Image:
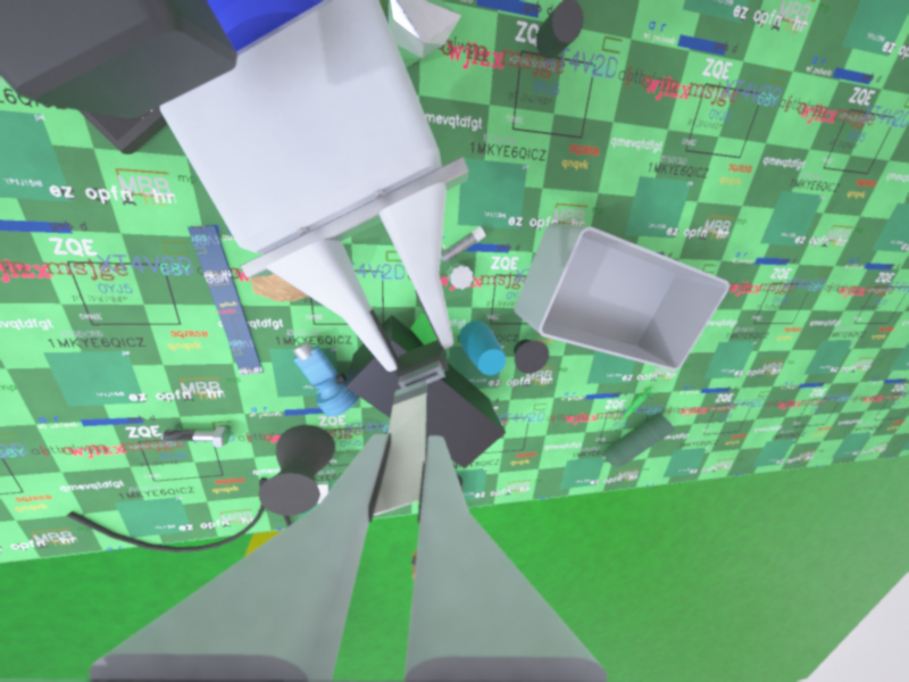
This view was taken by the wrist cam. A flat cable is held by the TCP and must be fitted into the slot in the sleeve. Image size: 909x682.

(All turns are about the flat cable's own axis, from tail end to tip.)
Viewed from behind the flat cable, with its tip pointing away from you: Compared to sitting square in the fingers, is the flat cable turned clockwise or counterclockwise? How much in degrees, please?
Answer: counterclockwise, 25°
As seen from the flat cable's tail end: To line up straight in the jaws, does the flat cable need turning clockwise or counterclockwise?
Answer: clockwise
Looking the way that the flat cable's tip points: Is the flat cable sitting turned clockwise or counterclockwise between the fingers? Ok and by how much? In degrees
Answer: counterclockwise, 25°
